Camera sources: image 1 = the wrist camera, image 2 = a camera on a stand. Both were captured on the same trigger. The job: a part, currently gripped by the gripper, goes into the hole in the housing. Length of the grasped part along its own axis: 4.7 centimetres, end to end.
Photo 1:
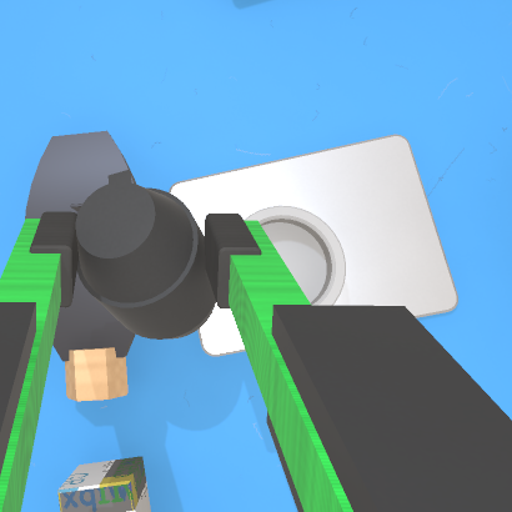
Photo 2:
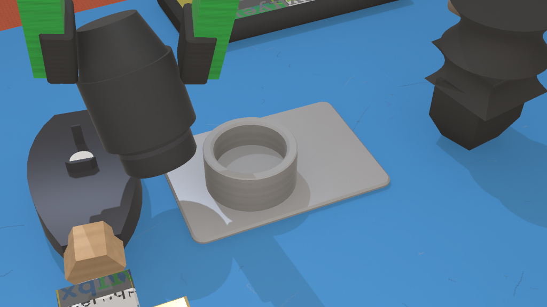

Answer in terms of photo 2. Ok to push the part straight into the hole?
Not yet. Tilt the part's back end 14° right and 20° closer to the camera, pivoting on its leading end. Move the part 29 mm right and 11 mm farther from the camera. Then slide it straight in.
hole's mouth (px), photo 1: [284, 264]
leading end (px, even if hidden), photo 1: [174, 295]
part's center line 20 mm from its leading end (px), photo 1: [152, 267]
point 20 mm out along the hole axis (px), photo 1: [291, 260]
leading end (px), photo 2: [162, 160]
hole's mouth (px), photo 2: [250, 146]
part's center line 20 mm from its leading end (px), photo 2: [139, 104]
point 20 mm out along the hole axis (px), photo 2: [248, 99]
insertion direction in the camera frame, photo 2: [0.00, 0.75, 0.67]
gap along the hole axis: 6 mm
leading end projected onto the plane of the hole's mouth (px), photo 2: [164, 175]
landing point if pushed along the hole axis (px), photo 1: [175, 295]
